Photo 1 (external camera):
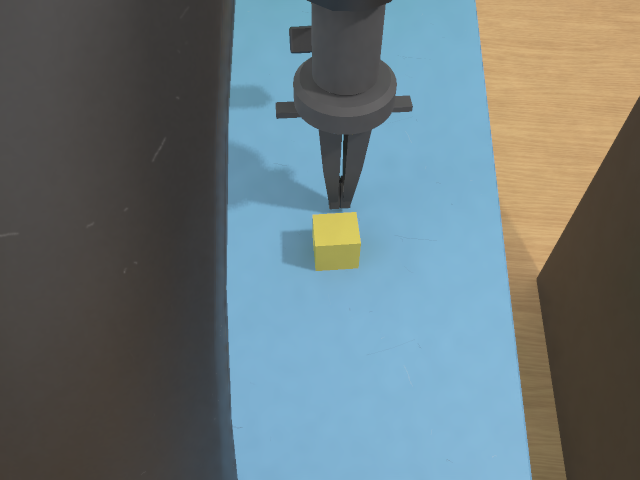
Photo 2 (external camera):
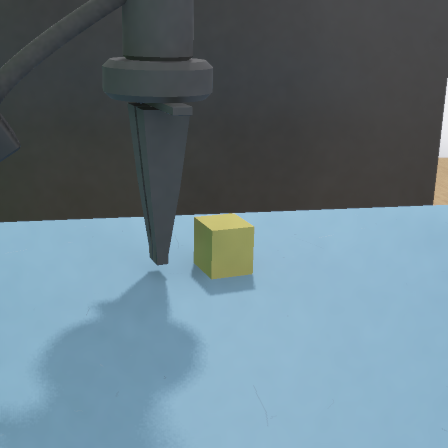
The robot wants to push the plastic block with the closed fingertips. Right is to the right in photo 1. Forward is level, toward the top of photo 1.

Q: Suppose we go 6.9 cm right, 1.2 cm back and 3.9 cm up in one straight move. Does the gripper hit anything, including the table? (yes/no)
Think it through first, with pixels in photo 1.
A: Path of the gripper's tip: (339, 205) to (417, 187)
Height above the table: 0.9 cm to 4.8 cm
Nothing is in the way.
Answer: no
